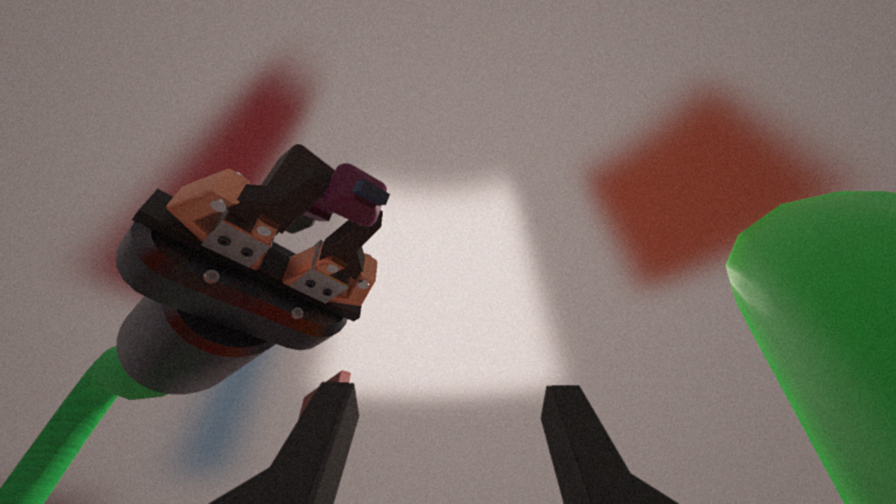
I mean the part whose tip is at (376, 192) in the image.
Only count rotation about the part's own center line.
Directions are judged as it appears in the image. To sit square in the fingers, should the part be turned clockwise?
Yes

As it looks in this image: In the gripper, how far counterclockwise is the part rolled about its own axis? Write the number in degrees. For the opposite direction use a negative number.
9

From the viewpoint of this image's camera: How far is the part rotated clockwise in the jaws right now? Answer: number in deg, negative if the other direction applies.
-9

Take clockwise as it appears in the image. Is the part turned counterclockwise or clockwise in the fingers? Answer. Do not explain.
Counterclockwise
